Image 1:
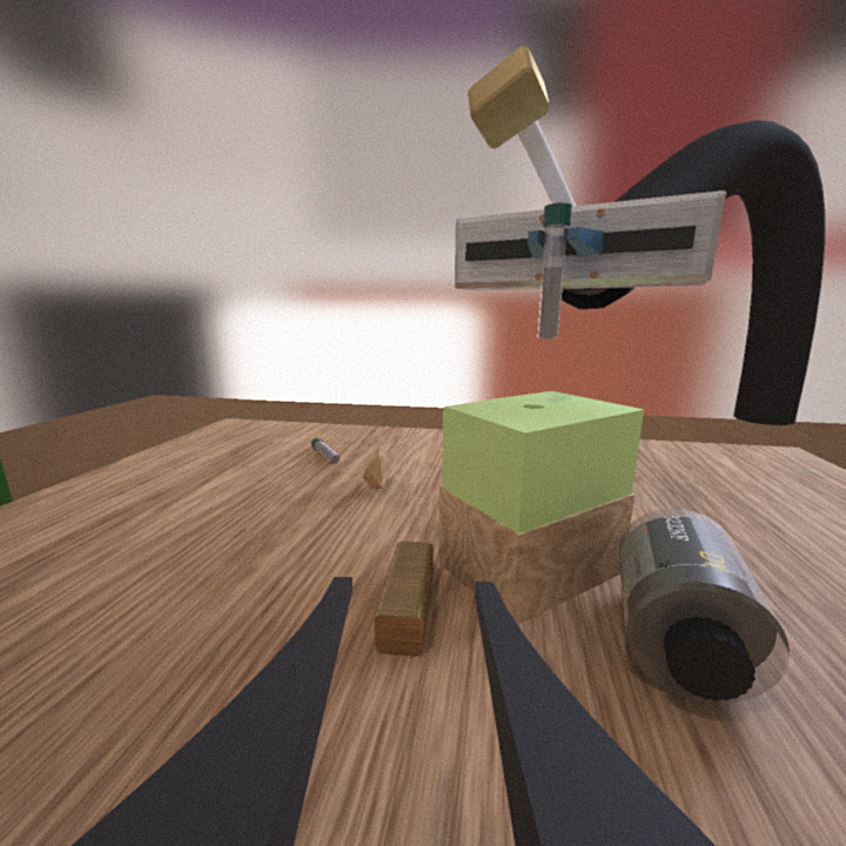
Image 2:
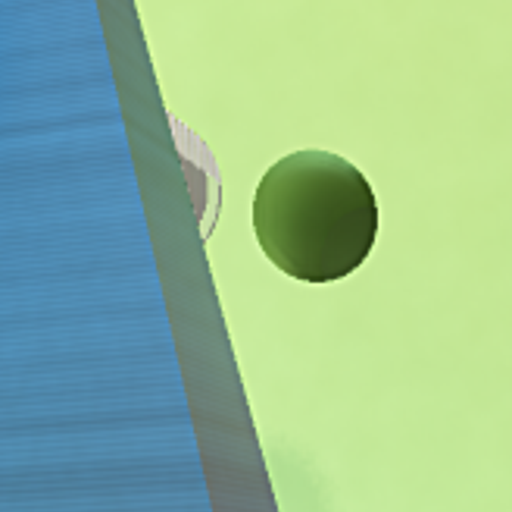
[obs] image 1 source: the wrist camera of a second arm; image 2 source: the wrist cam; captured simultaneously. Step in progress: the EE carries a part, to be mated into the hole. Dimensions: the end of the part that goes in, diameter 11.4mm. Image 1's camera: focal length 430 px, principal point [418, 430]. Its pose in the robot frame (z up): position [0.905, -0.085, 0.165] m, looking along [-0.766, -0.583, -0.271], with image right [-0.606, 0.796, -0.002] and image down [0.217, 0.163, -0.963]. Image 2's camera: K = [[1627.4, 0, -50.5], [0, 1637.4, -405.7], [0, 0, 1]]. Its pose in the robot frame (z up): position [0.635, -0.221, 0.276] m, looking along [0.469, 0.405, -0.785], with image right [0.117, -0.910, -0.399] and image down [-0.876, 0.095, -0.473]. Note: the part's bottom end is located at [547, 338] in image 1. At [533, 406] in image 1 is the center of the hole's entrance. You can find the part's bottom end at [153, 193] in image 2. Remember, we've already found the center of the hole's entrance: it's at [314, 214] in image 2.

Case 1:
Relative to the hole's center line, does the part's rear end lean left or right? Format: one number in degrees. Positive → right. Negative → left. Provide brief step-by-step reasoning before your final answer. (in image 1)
Tip at [547, 338]
50 mm back along its center line: [554, 245]
If it were straight, that would be at [554, 245]
The difference has a component of 0.0 px left
At about 1.9 px/mm, that's 0.0 / 1.9 = 0.0 mm
Its rear end leans asin(0.0 / 50) = 0° that way
Answer: 0

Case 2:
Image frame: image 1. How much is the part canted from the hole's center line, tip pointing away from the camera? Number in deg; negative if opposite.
0

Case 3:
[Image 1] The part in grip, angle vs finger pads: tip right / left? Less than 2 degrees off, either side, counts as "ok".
ok

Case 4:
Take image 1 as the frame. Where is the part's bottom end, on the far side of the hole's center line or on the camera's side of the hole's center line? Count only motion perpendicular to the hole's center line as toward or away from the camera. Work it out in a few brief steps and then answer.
Image 1: tip at [547, 338], hole at [533, 406]
Image 2: tip at [153, 193], hole at [314, 214]
Let g be the gap along the axis, d the offset away from image 1's camera, and s the offset to the right in image 1
s ≈ 5.2 mm
In image 1 it looks 39.9 mm out along the axis: 0.98 g + 0.21 d = 39.9
In image 2 it looks 10.4 mm out along the axis: 0.26 g - 0.8 d + 0.54 s = 10.4
Solving: g = 40.0 mm, d = 3.5 mm
Answer: far side
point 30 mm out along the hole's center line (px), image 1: [537, 356]
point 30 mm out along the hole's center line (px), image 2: [233, 150]
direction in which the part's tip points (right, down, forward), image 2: [0.40, 0.47, 0.79]
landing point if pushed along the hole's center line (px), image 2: [278, 271]
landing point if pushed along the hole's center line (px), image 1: [542, 405]
